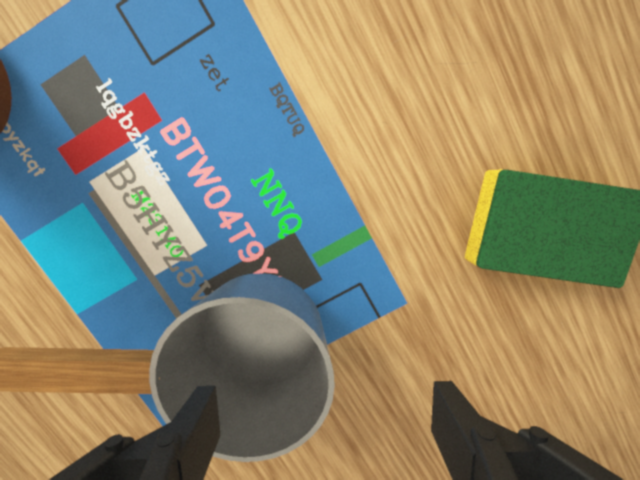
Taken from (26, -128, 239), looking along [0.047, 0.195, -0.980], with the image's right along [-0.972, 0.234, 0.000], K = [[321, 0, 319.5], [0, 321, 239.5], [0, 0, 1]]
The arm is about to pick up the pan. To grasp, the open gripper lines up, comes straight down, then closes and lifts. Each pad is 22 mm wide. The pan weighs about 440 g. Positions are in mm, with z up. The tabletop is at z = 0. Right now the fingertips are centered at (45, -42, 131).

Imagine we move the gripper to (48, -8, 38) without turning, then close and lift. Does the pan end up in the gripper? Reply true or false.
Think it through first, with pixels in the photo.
Open fingertips: (271, 356) and (390, 354)
Their height above the table: 38 mm
Way in: clear.
The fingers overlap it by 29 mm from their tips.
Width at the pads: 8 mm
Once gripped, the pads press on it about 5° from head-on.
Weight: about 440 g
Center of mass: (244, 349), 60 mm horizontally from the middle of where it's gripped
The pads can hold that.
Answer: true

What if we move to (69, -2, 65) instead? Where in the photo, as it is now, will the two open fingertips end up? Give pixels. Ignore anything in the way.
(233, 396) and (366, 393)

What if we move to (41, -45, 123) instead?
(232, 389) and (434, 385)

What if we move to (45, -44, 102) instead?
(235, 363) and (410, 359)

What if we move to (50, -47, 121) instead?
(212, 386) and (411, 382)

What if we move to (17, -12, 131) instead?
(308, 462) and (514, 458)

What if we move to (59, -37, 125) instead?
(195, 418) and (396, 414)

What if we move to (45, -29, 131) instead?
(228, 439) and (437, 435)
